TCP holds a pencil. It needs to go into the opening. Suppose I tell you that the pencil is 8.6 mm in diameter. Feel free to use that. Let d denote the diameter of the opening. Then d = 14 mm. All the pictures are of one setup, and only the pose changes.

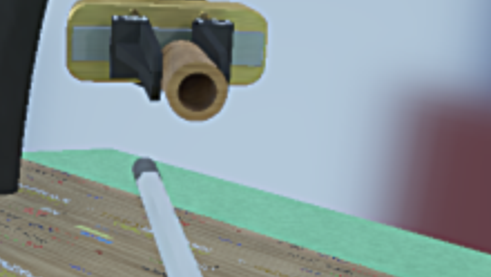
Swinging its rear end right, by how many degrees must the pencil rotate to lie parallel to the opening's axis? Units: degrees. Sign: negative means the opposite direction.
-3
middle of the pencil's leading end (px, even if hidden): (144, 167)
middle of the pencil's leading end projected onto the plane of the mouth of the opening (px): (142, 160)

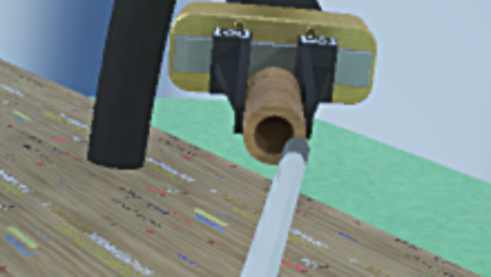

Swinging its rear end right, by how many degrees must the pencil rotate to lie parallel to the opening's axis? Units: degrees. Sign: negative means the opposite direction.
8
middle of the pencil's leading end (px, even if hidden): (297, 148)
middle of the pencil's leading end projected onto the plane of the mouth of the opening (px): (297, 147)

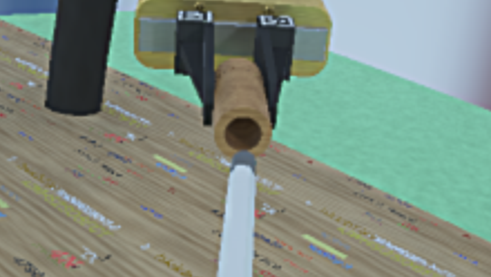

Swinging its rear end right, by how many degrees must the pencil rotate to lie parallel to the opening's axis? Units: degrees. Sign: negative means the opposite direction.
3
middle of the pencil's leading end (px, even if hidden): (243, 161)
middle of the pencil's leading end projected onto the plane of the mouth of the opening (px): (240, 133)

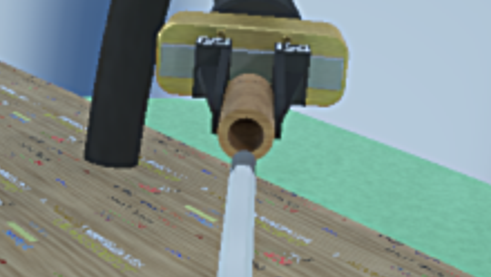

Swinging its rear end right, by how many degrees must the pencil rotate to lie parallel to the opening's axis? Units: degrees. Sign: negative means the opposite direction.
0
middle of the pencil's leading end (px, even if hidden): (243, 161)
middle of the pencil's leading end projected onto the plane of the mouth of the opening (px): (245, 135)

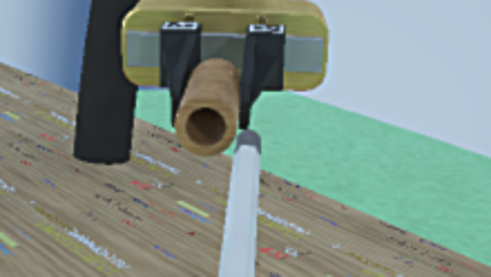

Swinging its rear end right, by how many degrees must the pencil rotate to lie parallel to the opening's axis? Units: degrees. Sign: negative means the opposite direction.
0
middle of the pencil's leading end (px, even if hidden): (248, 140)
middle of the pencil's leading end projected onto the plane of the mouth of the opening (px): (248, 138)

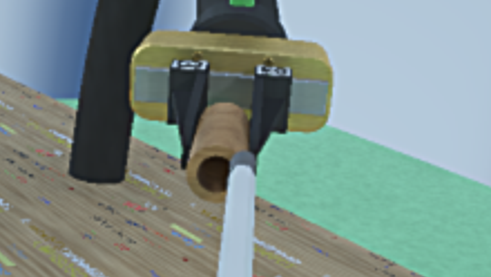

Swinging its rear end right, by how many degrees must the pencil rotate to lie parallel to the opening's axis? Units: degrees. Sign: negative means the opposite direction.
0
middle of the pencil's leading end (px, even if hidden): (243, 161)
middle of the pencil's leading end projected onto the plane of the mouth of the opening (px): (244, 158)

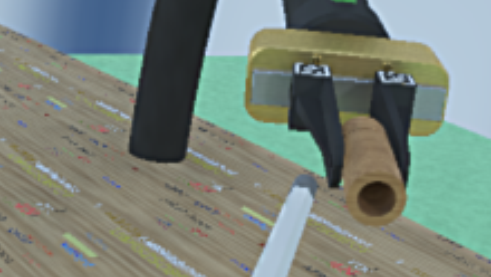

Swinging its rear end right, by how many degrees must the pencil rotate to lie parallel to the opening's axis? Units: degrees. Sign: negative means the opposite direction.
8
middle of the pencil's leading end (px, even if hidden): (305, 185)
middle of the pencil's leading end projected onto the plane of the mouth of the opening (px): (305, 184)

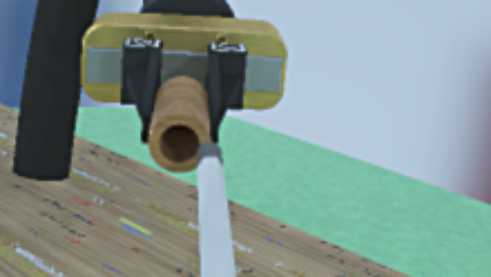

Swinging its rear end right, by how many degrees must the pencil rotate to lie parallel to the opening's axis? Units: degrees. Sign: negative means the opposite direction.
0
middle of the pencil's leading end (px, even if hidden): (209, 152)
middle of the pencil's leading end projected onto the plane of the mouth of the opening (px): (209, 150)
